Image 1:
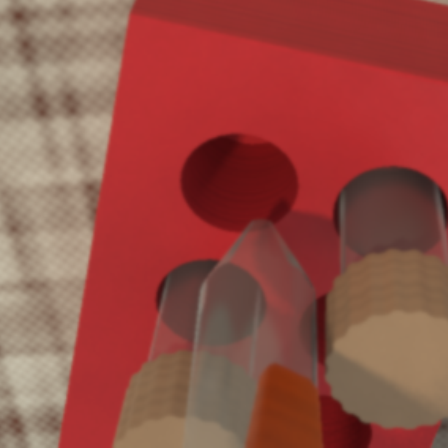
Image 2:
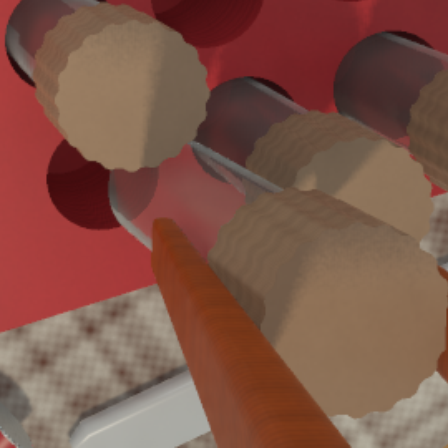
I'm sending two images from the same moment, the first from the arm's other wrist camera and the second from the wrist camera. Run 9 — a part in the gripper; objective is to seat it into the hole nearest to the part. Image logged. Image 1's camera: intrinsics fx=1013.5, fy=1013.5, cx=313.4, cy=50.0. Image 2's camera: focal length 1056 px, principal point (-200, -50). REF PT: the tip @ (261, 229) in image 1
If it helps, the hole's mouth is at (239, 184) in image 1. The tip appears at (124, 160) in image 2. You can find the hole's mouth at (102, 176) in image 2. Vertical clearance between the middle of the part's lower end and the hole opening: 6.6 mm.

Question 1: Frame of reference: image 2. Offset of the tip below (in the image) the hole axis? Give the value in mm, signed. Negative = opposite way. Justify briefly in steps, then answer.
Tip at (124, 160), hole at (102, 176)
Gap along the axis ≈ 6.6 mm
Pushed straight in, it lands at (110, 146)
Its miss has a component of 29.7 px toward the top of the picture
Scale that way ≈ 6.0 px/mm
Offset = 29.7 / 6.0 = 5.0 mm
=> -5.0

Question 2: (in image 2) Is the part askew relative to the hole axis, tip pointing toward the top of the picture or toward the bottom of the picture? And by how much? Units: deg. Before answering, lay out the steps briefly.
Tip at (124, 160)
50 mm back along its center line: (304, 284)
If it were straight, that would be at (276, 318)
The difference has a component of 32.5 px toward the top of the picture
At about 8.84 px/mm, that's 32.5 / 8.84 = 3.7 mm
Its back end leans asin(3.7 / 50) = 4° that way, so its tip points toward the bottom of the picture
=> down, 4°

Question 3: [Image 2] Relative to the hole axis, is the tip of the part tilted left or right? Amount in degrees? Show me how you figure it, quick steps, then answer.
Tip at (124, 160)
50 mm back along its center line: (304, 284)
If it were straight, that would be at (276, 318)
The difference has a component of 26.1 px right
At about 9.24 px/mm, that's 26.1 / 9.24 = 2.8 mm
Its back end leans asin(2.8 / 50) = 3° that way, so its tip points left
=> left, 3°
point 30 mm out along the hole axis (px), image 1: (218, 318)
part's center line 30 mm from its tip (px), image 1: (253, 393)
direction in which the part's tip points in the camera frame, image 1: [-0.01, -0.52, 0.85]
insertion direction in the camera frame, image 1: [0.02, -0.45, 0.89]
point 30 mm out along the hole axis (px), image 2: (172, 256)
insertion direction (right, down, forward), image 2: [-0.02, -0.14, 0.99]
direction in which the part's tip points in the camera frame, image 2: [-0.08, -0.07, 0.99]
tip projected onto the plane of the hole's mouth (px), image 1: (264, 203)

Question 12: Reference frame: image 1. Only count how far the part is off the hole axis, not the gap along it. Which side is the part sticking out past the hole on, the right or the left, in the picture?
right

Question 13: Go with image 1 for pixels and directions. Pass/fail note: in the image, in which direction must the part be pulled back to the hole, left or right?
Left
